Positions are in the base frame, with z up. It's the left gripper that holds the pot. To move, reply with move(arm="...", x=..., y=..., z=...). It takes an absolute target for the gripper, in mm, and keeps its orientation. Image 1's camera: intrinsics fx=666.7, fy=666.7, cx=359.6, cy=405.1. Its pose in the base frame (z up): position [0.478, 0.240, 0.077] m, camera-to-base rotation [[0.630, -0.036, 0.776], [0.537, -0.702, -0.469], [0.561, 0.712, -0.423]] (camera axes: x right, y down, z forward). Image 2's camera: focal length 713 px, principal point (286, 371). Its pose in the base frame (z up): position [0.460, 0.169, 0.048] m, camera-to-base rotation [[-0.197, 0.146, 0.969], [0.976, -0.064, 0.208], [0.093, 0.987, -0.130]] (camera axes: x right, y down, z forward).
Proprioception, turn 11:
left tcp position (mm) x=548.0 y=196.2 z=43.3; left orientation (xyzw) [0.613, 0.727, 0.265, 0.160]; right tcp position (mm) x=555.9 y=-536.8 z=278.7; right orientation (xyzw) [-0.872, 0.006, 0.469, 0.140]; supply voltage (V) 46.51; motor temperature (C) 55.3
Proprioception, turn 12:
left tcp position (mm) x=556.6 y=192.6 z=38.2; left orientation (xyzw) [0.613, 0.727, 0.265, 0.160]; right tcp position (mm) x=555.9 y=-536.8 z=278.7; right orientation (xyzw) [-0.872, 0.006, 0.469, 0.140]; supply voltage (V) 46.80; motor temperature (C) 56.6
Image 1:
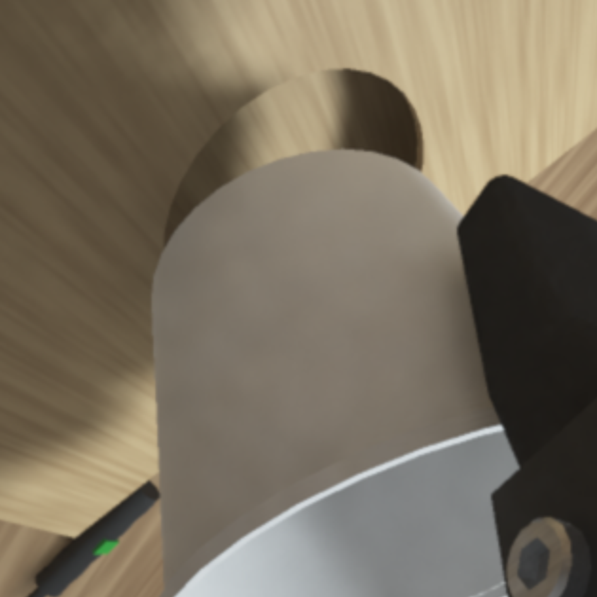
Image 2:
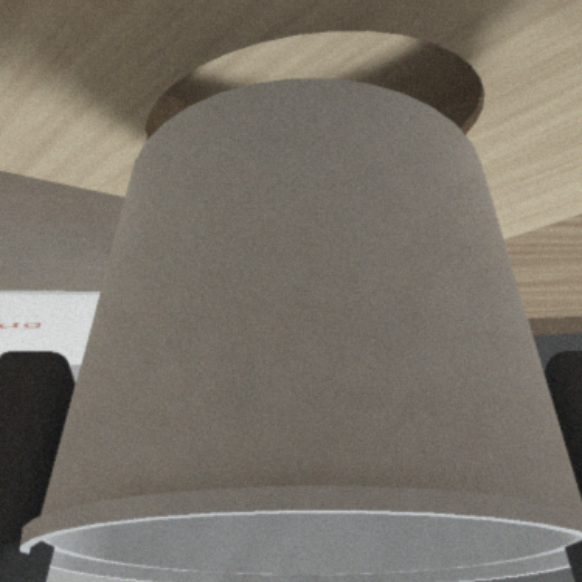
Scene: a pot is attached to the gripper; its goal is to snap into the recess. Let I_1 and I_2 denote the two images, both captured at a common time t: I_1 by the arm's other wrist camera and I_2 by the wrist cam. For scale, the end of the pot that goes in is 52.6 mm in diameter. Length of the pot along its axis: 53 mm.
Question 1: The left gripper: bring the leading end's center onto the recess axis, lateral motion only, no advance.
move(arm="left", x=563.5, y=197.1, z=38.2)

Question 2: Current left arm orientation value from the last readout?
[0.613, 0.727, 0.265, 0.160]

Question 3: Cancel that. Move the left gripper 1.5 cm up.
move(arm="left", x=556.6, y=192.6, z=53.2)
